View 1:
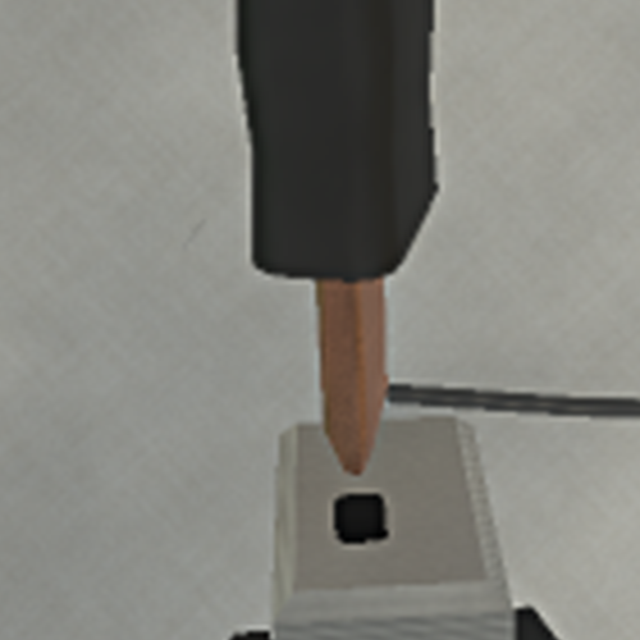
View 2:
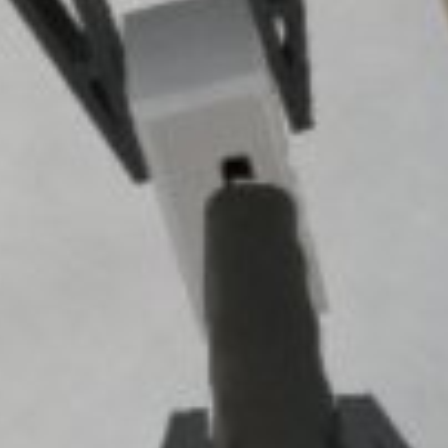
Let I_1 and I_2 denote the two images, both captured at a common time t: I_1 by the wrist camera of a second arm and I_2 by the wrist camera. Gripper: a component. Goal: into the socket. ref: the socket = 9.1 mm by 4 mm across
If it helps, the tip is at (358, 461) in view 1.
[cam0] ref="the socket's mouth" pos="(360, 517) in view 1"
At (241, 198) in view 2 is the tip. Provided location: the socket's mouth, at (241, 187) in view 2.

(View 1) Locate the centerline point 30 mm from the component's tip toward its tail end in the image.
(341, 64)
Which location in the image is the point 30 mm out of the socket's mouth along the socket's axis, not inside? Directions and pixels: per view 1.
(340, 124)
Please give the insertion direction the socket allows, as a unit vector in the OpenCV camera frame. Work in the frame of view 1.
[0.02, 0.90, 0.44]
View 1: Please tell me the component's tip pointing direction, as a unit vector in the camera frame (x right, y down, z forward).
[0.01, 0.83, 0.56]
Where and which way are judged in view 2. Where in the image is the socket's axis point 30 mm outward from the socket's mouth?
(266, 324)
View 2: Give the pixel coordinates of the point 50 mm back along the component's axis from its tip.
(267, 400)
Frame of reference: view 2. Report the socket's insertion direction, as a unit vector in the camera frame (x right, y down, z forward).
[-0.14, -0.54, 0.83]
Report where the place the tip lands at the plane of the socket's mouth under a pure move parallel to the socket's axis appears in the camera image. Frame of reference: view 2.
(237, 176)
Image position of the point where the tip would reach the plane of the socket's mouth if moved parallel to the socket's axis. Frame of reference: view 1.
(361, 526)
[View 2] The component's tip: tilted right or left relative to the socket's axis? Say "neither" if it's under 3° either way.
neither
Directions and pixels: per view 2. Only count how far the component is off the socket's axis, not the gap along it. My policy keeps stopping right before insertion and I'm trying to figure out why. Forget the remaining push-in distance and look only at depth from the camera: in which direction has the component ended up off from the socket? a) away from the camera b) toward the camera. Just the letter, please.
b
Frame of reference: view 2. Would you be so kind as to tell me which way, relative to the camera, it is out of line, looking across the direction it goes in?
Toward the camera
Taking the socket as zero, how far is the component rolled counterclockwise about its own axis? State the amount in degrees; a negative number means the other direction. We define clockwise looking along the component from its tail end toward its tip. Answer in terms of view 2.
-14.8
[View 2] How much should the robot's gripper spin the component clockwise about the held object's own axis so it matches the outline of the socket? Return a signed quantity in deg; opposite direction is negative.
-14.8
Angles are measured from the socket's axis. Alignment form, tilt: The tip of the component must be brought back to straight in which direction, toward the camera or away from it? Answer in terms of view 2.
The tip must be brought back 8.1° toward the camera.
